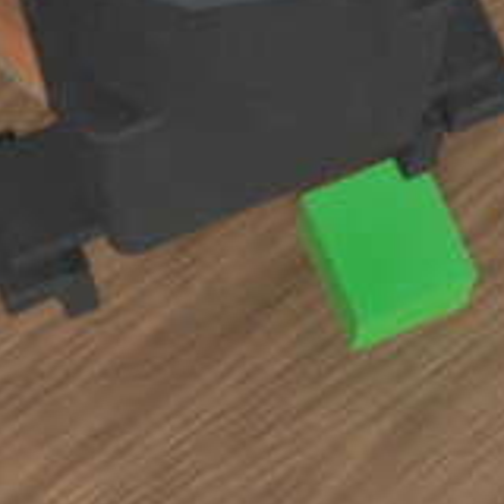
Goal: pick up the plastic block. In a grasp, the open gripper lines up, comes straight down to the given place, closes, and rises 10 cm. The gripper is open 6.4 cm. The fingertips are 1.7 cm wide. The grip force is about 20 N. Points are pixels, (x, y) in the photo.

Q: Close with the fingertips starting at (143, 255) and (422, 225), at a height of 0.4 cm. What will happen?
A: A finger hits the plastic block on the way in.
